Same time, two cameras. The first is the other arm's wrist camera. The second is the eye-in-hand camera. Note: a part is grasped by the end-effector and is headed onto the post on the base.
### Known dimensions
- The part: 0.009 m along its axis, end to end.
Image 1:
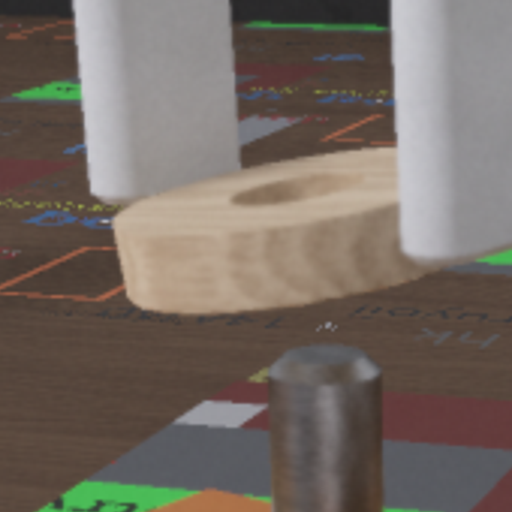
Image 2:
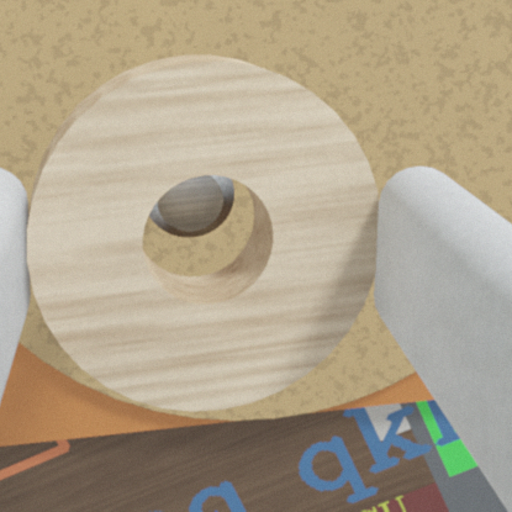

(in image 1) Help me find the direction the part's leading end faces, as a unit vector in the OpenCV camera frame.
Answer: [0.16, 0.94, 0.31]
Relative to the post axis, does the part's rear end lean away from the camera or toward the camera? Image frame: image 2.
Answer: toward
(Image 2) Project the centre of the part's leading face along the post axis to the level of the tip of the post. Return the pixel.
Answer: (188, 186)
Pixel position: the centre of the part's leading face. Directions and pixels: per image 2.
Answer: (194, 218)
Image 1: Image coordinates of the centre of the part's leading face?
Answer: (310, 263)
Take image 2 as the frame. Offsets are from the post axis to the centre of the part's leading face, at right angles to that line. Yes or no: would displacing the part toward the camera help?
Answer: No
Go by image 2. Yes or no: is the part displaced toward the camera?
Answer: Yes
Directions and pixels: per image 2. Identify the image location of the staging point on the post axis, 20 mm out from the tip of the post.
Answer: (201, 260)
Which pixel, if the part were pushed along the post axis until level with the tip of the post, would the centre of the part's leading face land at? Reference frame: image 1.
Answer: (312, 358)
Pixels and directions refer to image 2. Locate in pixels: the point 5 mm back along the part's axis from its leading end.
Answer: (201, 229)
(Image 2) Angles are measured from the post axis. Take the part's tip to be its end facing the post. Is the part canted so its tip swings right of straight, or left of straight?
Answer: Left
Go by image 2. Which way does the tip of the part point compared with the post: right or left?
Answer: Left
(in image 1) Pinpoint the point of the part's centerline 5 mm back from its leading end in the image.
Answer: (303, 222)
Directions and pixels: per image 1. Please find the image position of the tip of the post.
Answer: (324, 354)
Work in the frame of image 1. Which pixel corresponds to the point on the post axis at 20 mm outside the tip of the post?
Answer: (321, 193)
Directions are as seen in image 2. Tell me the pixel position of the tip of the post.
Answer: (190, 200)
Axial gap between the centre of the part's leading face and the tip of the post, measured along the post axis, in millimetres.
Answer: 12 mm
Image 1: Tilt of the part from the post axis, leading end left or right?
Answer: right
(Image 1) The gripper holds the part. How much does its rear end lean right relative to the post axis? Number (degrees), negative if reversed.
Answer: -9
